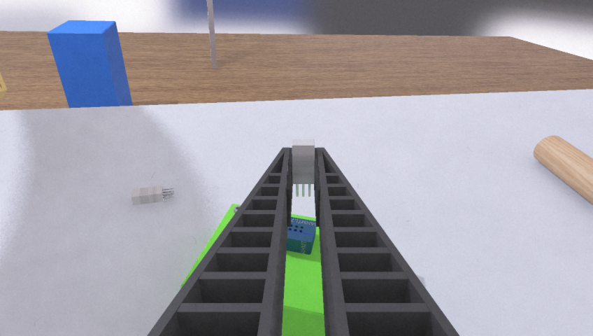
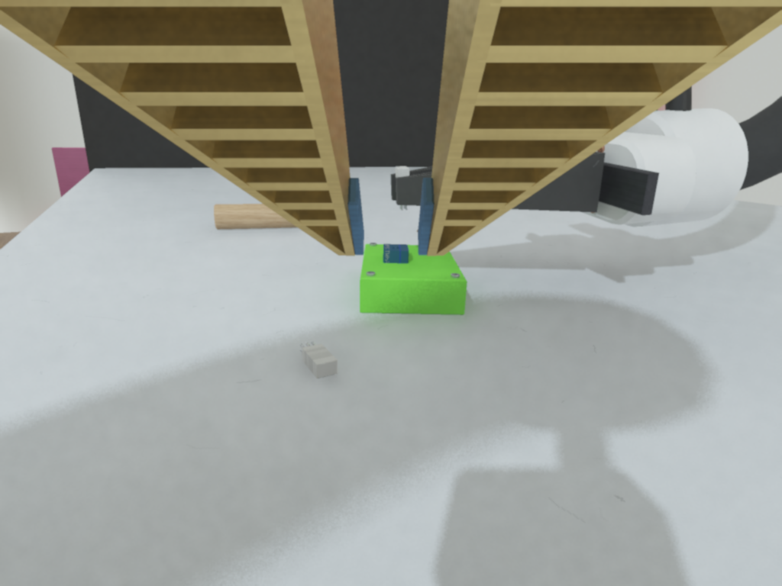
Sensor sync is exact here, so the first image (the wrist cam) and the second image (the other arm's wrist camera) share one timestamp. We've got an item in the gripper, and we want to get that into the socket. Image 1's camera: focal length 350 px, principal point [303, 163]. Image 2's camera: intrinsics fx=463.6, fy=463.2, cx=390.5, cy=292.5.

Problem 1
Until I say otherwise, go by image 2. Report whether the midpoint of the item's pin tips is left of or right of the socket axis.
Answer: Right

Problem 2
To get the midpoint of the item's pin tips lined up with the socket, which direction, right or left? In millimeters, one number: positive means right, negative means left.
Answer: -4

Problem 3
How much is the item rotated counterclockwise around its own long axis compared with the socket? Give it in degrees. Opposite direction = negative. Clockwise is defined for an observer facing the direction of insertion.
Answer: 11

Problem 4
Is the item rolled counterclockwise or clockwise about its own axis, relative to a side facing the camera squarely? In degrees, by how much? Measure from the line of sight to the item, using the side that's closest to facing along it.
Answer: Can't tell exactly from this view: somewhere between 9° clockwise and 36° counterclockwise. I'd look again from closer, or from another side.

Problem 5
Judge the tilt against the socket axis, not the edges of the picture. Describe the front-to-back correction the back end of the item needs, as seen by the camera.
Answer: Leaning away from the camera

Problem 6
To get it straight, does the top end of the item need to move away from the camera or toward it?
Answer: Away

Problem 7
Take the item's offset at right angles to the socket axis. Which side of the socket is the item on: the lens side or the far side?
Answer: the far side

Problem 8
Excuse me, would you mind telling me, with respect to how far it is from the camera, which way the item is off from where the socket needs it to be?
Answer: Too far from the camera
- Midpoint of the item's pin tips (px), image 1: [303, 194]
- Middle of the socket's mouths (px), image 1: [296, 228]
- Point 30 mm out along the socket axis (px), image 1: [299, 173]
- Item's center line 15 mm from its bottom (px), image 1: [303, 162]
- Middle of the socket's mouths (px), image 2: [395, 247]
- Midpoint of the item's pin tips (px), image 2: [403, 209]
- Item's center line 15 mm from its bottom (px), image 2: [402, 183]
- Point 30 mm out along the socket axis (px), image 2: [397, 195]
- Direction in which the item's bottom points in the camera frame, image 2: [0.04, 0.92, 0.39]
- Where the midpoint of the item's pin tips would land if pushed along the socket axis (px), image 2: [401, 246]
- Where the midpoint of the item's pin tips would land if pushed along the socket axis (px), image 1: [300, 234]

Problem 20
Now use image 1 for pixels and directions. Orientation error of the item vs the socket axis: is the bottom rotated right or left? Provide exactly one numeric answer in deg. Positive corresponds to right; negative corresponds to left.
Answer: 3

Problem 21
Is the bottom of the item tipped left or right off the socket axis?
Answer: Right
